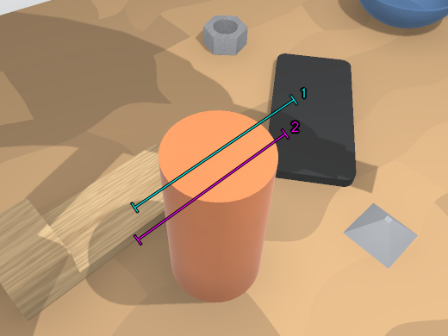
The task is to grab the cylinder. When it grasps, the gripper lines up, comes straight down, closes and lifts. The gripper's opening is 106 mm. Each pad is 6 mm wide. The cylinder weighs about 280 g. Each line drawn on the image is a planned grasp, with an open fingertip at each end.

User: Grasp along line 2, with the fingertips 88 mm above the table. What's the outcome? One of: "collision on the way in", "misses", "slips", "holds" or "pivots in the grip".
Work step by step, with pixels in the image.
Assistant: Open fingertips: (137, 239) and (285, 134)
Way in: clear.
The fingers overlap it by 24 mm from their tips.
Width at the pads: 59 mm
Once gripped, the pads press on it head-on.
Weight: about 280 g
Center of mass: (216, 214), 1 mm horizontally from the middle of where it's gripped
The pads can hold that.
Answer: holds
